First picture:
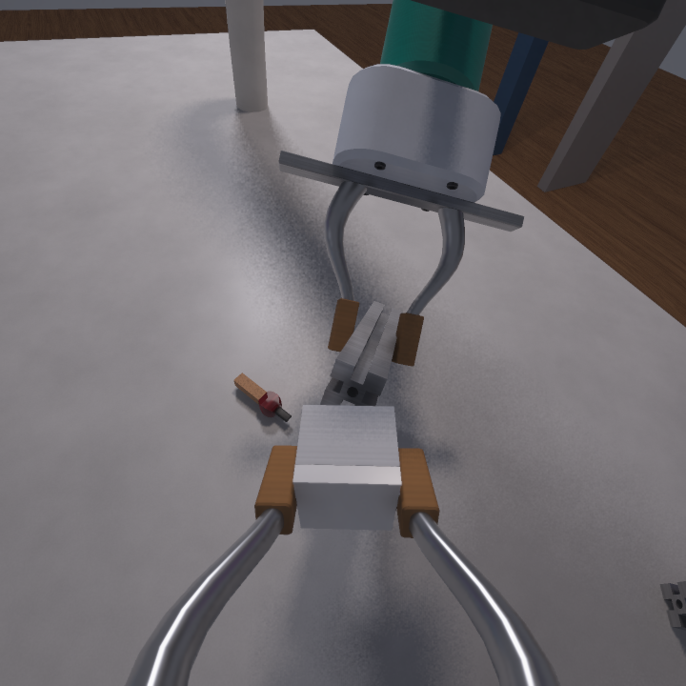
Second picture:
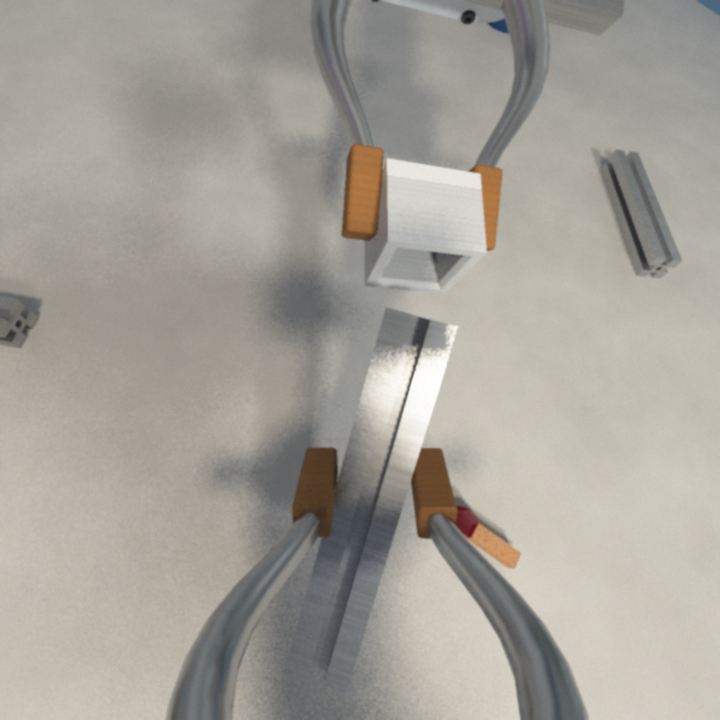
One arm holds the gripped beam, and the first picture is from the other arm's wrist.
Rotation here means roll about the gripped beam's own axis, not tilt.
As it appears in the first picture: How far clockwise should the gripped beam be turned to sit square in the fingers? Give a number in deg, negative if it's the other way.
-5
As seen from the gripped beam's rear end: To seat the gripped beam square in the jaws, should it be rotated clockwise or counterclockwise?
clockwise
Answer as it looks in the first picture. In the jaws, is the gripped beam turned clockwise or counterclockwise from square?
clockwise
